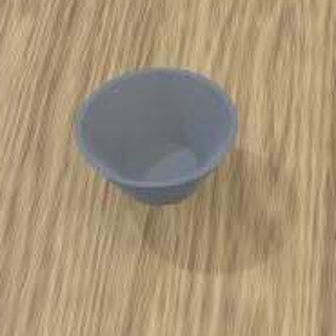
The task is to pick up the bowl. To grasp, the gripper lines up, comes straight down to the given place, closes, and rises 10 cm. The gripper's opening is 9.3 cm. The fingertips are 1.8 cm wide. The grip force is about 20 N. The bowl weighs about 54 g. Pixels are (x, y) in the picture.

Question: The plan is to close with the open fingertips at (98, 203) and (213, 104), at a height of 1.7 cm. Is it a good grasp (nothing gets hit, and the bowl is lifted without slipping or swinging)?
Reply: Yes.
